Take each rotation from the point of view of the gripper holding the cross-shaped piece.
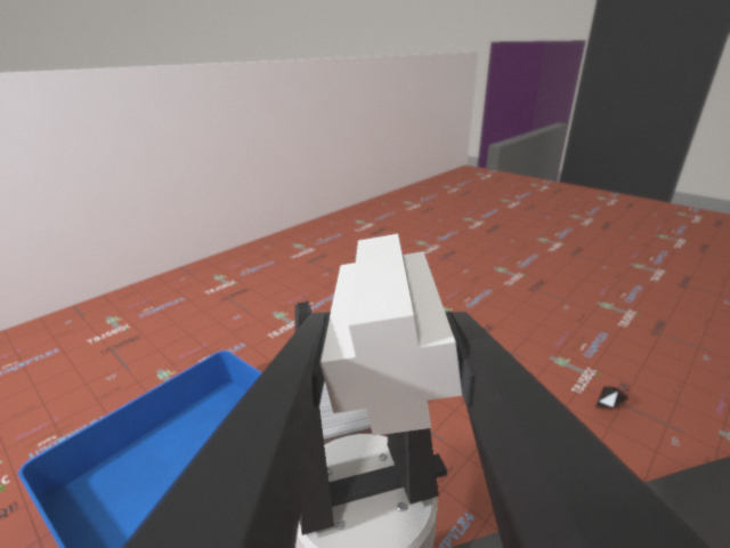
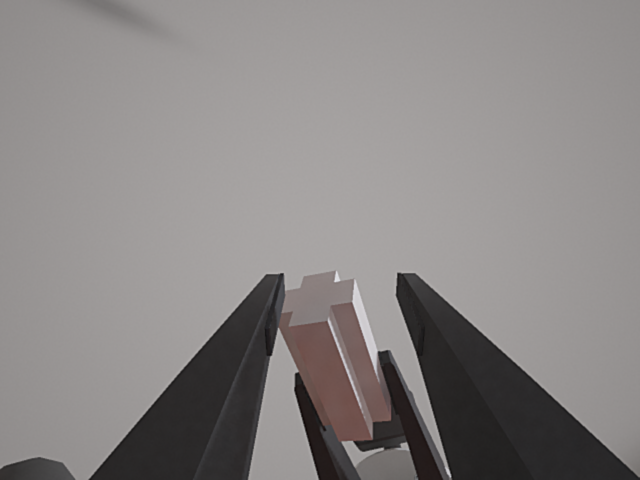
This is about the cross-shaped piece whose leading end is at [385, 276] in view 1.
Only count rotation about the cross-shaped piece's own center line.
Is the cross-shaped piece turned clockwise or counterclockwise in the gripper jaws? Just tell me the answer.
Counterclockwise
